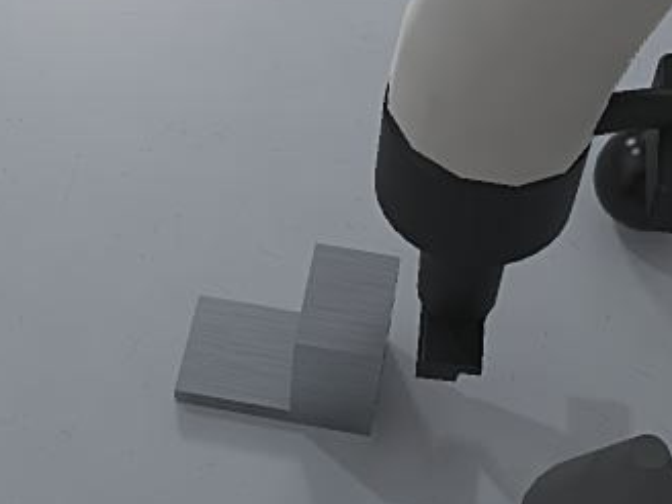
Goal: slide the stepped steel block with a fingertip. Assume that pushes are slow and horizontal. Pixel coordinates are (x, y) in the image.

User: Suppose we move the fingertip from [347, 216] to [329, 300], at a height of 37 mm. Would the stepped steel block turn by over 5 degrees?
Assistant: No
